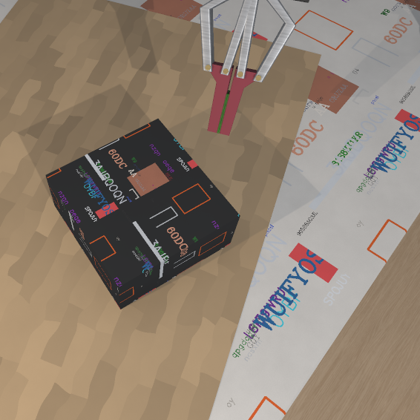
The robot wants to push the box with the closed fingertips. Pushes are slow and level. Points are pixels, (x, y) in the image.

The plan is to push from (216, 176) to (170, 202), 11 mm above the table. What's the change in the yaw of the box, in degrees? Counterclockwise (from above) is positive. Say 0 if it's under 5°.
0

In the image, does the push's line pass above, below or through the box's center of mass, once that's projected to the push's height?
Through it

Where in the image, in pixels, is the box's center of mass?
(140, 210)
